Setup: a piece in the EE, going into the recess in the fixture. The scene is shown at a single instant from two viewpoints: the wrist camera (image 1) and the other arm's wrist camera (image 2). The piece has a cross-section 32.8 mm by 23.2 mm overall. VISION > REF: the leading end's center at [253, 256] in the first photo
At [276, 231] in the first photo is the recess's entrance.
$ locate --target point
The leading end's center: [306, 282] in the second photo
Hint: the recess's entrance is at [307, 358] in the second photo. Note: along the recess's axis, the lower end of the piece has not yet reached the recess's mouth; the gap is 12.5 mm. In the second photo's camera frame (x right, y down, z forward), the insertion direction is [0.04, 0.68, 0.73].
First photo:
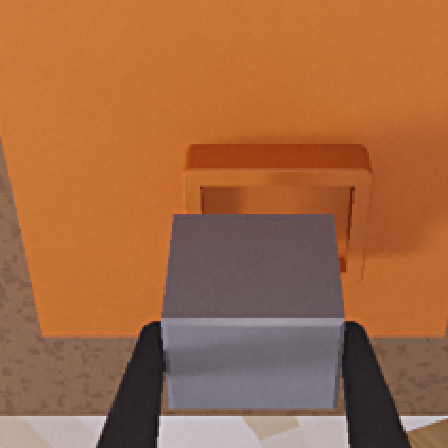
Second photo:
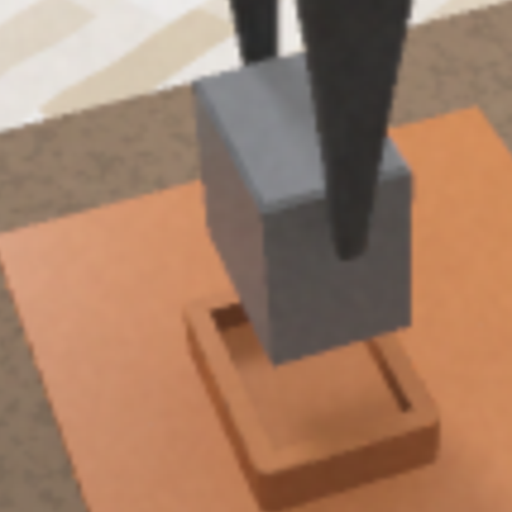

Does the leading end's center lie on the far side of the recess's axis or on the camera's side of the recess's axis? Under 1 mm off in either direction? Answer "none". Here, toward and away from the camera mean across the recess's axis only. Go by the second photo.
far side

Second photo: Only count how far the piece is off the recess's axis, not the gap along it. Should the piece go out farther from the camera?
No
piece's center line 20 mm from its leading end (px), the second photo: [301, 192]

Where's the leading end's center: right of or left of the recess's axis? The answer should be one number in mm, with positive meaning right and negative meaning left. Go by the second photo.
0
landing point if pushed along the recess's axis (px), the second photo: [308, 334]
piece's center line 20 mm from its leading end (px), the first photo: [253, 317]
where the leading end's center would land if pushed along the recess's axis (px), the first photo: [253, 223]
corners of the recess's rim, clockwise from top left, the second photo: [208, 310], [338, 273], [413, 408], [273, 451]
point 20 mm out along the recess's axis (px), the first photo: [278, 286]

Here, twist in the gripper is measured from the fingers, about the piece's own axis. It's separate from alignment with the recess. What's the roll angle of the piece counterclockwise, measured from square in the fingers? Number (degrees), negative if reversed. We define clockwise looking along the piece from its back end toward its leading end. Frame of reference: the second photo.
0
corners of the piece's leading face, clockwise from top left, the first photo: [178, 215], [328, 215], [323, 295], [184, 295]
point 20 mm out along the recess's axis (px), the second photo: [303, 274]
